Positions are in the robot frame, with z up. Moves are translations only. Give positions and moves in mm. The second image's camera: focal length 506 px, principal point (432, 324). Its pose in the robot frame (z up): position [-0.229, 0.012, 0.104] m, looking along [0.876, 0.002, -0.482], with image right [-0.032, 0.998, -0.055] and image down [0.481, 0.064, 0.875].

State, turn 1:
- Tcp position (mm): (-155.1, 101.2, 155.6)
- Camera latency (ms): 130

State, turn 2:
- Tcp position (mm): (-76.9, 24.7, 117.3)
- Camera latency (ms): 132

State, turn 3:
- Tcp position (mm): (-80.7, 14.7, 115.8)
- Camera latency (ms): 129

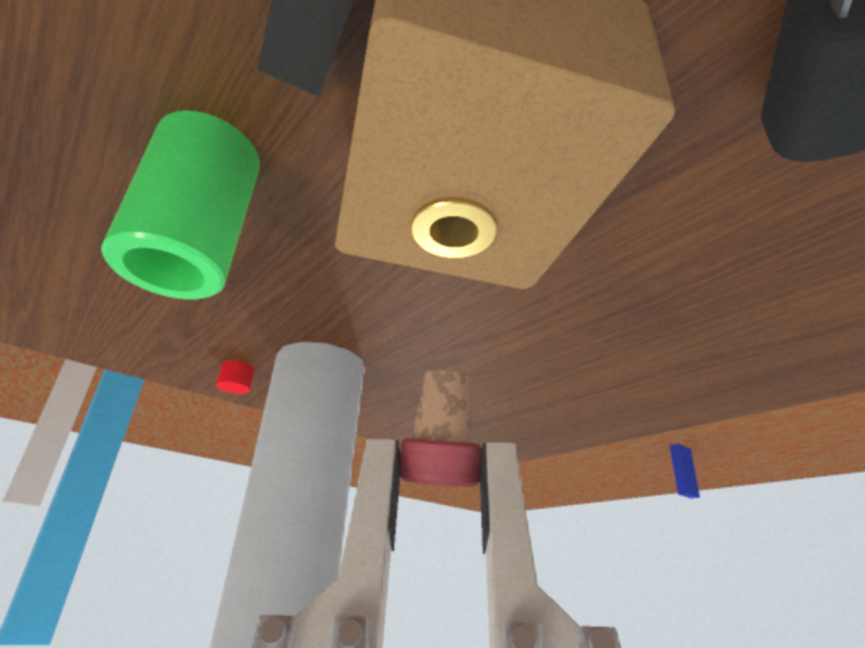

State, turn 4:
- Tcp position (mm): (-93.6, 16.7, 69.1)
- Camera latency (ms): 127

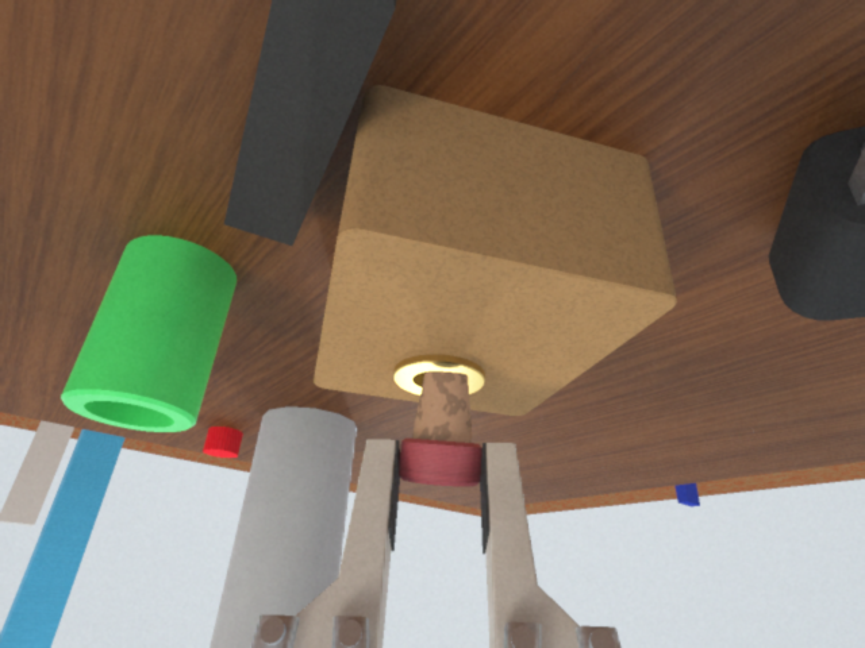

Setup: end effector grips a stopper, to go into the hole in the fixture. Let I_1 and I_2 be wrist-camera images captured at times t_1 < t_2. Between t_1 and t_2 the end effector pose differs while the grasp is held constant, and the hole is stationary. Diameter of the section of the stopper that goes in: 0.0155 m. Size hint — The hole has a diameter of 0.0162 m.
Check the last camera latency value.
127 ms

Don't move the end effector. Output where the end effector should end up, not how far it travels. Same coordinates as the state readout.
(-93.6, 16.7, 69.1)
